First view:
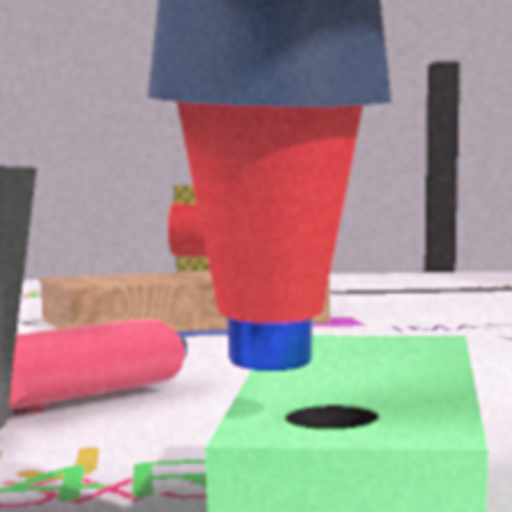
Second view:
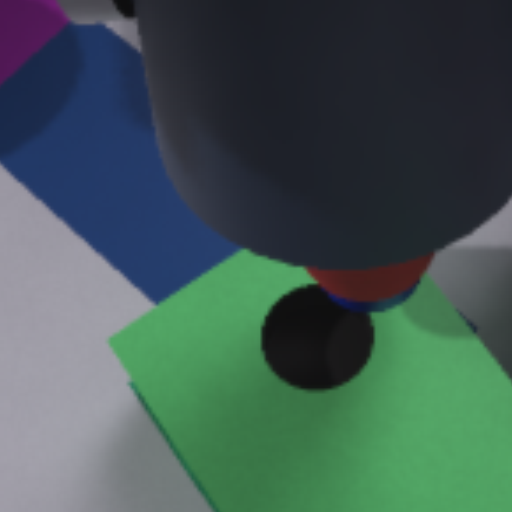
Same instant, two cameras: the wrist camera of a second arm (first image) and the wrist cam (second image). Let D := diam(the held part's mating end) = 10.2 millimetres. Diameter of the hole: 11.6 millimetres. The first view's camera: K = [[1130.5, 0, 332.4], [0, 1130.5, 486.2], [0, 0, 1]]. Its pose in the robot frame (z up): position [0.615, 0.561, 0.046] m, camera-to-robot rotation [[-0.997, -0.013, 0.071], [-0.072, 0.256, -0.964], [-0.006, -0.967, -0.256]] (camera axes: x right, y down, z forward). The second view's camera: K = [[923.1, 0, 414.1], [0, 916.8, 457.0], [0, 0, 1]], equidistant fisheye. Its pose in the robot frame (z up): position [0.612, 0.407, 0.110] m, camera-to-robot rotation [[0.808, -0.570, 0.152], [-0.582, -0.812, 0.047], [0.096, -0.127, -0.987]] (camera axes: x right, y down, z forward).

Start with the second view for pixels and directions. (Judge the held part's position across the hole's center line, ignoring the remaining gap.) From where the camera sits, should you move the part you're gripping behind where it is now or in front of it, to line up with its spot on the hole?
In front
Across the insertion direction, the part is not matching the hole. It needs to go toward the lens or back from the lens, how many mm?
Toward the lens, 4.4 mm.
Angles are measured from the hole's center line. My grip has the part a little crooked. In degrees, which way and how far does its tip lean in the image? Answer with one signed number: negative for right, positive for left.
-3°
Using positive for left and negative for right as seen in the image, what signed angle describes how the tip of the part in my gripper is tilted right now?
-3°
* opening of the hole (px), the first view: (331, 417)
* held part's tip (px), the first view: (270, 360)
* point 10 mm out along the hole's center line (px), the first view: (330, 335)
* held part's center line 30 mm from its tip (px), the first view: (270, 93)
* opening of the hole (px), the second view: (317, 336)
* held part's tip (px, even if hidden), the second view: (370, 265)
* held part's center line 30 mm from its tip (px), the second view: (349, 88)
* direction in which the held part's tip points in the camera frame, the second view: [0.00, 0.20, 0.98]
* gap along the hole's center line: 7.1 mm
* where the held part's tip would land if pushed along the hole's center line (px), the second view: (370, 292)
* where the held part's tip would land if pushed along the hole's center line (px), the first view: (272, 418)
